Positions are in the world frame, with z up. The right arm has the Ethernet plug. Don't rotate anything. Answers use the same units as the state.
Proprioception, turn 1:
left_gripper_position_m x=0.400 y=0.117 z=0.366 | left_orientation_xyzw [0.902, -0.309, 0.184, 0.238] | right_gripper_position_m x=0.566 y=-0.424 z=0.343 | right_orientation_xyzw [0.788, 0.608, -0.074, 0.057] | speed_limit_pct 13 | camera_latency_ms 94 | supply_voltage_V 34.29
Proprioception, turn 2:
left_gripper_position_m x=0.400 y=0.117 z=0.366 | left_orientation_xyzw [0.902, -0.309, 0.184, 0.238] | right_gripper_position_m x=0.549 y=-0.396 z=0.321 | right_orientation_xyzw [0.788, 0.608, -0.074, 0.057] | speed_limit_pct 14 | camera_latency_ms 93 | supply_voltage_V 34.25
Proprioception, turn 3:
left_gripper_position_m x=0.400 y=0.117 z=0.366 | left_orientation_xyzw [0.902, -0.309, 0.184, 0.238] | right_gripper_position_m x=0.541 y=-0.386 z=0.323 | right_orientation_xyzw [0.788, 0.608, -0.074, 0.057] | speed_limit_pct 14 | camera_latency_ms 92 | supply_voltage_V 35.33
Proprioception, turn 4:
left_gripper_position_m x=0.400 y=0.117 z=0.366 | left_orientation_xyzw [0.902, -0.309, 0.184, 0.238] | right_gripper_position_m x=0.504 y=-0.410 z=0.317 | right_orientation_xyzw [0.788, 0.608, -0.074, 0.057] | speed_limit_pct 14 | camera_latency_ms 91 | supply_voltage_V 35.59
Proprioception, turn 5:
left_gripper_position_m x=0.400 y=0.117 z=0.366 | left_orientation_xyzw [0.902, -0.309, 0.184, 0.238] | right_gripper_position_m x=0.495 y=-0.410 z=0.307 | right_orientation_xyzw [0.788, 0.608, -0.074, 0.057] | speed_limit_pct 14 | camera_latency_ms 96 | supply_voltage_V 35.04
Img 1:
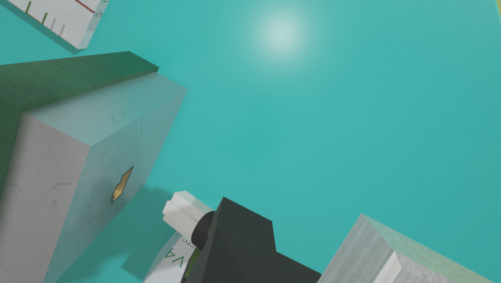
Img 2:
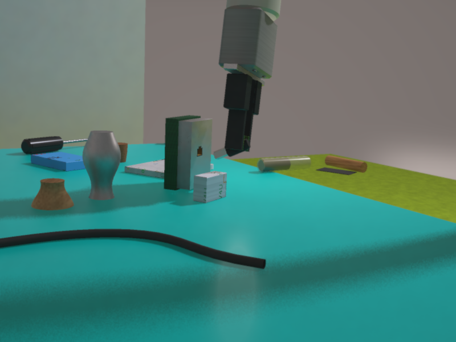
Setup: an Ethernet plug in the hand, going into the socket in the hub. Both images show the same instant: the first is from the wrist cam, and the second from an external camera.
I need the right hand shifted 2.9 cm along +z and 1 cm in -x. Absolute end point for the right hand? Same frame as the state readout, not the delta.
x=0.485 y=-0.410 z=0.336
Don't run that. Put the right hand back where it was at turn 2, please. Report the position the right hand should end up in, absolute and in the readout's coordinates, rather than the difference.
x=0.549 y=-0.396 z=0.321
